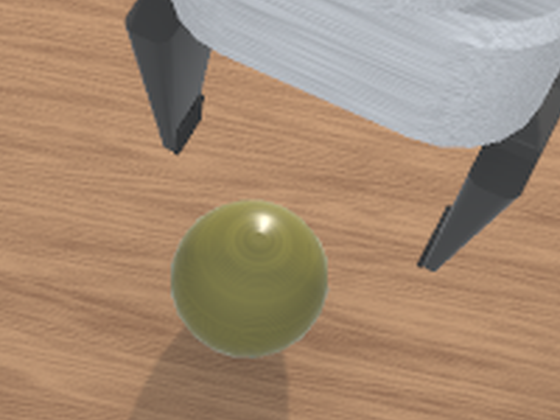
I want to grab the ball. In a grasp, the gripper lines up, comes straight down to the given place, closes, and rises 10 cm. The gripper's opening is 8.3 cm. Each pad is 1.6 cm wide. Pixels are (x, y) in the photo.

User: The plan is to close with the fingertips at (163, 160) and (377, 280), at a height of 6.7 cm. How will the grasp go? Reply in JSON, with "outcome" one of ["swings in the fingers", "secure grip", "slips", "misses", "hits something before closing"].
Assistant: {"outcome": "misses"}
